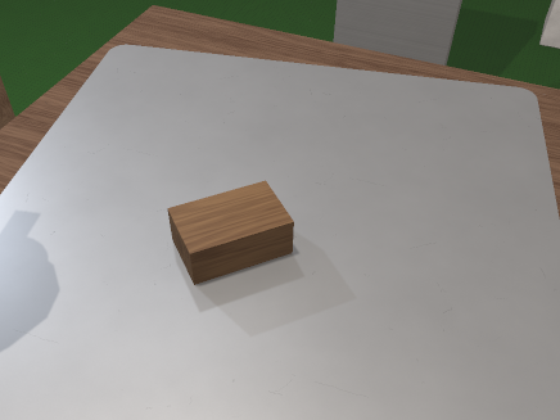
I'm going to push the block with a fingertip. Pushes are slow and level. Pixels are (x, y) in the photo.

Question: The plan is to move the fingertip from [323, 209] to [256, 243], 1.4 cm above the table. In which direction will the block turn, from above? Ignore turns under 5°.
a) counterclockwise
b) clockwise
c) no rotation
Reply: b

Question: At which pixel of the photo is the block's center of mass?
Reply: [231, 231]
